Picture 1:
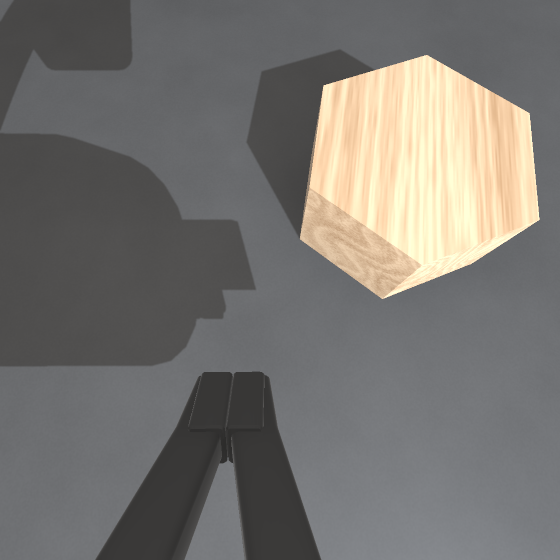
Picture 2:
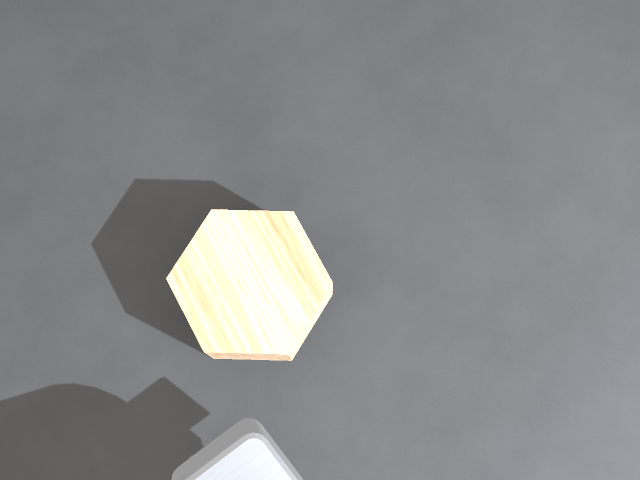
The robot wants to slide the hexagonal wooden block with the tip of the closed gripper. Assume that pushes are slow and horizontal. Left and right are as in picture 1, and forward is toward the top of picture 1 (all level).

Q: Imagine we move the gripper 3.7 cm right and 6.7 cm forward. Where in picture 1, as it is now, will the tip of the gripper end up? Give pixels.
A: (352, 179)

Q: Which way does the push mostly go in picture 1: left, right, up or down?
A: up

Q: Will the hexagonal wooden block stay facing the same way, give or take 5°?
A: No.

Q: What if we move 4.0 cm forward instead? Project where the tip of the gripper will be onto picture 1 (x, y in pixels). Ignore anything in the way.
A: (239, 251)

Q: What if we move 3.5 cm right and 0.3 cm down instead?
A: (360, 388)
